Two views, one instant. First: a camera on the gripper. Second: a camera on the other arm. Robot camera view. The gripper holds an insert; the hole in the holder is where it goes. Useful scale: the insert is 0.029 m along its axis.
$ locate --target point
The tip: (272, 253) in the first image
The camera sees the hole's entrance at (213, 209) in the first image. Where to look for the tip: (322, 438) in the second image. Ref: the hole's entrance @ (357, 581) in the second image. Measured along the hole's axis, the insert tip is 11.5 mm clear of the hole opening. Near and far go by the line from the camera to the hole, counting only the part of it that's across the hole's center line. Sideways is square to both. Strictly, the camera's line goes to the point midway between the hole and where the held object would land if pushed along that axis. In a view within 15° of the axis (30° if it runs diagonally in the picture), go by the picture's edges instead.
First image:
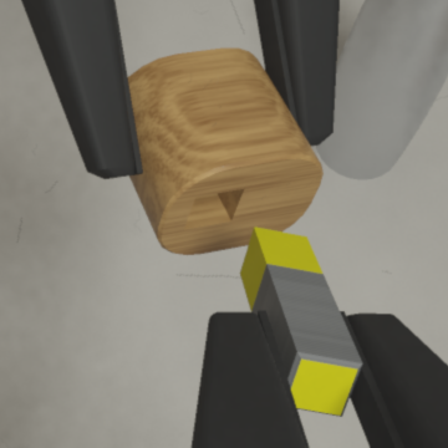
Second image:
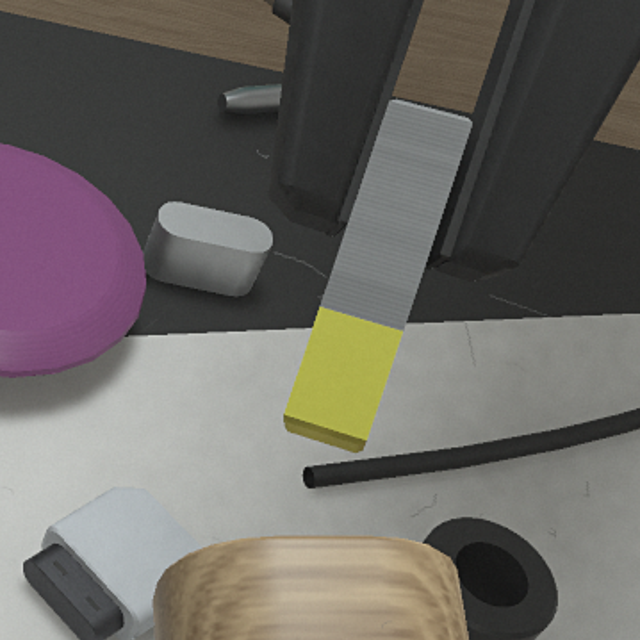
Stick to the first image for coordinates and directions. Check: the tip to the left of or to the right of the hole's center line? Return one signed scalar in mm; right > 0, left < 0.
4.4
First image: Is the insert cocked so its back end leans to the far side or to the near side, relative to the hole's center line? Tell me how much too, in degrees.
Near side, 32°
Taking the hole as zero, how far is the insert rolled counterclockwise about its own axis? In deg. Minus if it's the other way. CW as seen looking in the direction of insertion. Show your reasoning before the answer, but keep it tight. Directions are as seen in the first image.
Across its tip, its midline runs from (249, 249) to (294, 257)
Matched to the hole, that would run from (249, 251) to (295, 254)
So it's rolled about 8° clockwise
Answer: -8
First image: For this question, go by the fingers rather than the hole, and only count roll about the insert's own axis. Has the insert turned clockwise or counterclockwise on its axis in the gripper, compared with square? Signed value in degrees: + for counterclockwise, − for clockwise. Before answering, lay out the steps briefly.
Across its tip, its midline runs from (249, 249) to (294, 257)
Square in the fingers, that would run from (249, 253) to (295, 253)
So it's rolled about 11° clockwise
Answer: -11
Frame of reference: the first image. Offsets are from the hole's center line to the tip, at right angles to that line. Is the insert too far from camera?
No
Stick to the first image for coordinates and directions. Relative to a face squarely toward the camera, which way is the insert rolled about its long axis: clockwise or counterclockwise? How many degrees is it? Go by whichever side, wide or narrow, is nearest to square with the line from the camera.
Clockwise, 33°
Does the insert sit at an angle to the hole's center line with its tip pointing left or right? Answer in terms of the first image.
Right
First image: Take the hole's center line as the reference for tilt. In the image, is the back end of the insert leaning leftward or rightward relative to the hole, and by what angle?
Leftward, 5°
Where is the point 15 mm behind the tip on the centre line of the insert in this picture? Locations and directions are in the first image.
(294, 314)
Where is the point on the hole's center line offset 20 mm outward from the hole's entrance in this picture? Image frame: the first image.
(273, 327)
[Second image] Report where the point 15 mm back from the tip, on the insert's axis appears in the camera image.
(376, 275)
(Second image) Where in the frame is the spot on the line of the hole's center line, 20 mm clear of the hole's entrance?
(330, 380)
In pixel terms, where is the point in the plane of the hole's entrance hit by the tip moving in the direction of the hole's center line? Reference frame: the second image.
(338, 560)
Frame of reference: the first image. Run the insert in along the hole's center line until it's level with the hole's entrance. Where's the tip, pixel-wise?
(237, 187)
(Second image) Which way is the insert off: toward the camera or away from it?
Toward the camera, 4.8 mm.
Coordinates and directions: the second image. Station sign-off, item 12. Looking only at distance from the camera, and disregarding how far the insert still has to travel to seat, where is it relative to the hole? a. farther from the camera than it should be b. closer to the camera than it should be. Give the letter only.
b
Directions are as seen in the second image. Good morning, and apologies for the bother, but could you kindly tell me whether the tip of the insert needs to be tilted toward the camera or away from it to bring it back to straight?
Toward
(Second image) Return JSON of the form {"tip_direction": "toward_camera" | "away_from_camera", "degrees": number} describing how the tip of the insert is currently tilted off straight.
{"tip_direction": "away_from_camera", "degrees": 20}
